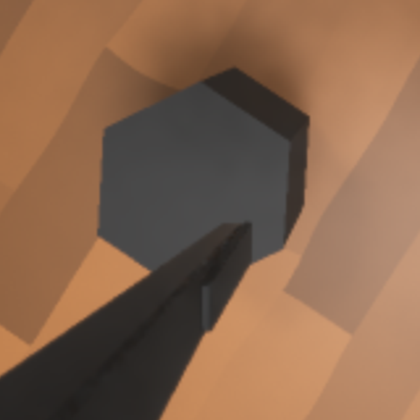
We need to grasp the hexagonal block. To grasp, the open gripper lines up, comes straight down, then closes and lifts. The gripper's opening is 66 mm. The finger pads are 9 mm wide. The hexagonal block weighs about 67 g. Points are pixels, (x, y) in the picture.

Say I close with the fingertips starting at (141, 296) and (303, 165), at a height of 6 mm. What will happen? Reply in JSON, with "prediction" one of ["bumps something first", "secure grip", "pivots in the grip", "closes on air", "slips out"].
{"prediction": "bumps something first"}
